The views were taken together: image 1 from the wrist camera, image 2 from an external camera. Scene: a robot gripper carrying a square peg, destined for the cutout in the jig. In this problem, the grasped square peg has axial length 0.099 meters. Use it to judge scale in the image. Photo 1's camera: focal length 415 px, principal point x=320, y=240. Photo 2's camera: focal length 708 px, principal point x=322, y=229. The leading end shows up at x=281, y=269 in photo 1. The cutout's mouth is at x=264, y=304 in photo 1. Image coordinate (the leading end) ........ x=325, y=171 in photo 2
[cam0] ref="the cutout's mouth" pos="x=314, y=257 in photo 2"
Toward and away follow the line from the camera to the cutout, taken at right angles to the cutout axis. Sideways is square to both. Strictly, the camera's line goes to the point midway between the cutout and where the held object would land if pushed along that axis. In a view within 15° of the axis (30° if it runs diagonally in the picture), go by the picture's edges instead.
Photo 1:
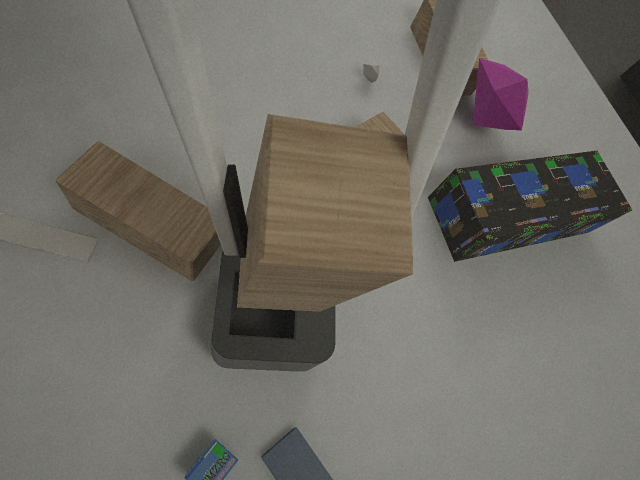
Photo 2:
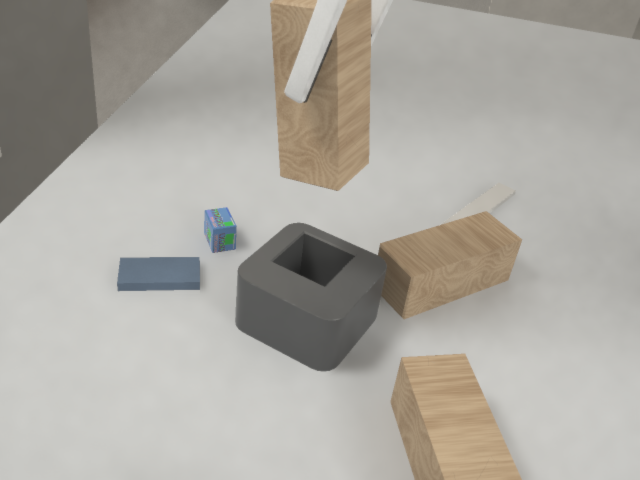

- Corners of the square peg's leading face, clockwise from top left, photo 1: x=245, y=229, x=318, y=236, x=316, y=309, x=239, y=305
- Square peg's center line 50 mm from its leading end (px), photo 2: x=323, y=88
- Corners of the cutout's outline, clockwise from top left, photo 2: x=272, y=260, x=304, y=232, x=354, y=254, x=324, y=285
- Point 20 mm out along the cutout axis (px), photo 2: x=317, y=232
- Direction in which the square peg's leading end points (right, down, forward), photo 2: [0.02, 0.85, 0.53]
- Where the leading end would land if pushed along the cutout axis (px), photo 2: x=314, y=257
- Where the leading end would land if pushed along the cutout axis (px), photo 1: x=264, y=304

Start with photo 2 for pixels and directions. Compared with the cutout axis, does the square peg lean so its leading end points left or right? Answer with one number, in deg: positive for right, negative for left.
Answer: 8

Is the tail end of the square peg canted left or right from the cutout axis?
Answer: Left

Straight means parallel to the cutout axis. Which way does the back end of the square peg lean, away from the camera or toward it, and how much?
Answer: Away from the camera, 4 degrees.

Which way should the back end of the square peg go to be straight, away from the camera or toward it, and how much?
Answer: Toward the camera, 4 degrees.

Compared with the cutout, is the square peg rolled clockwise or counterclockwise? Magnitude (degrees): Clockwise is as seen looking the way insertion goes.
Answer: Counterclockwise, 1°
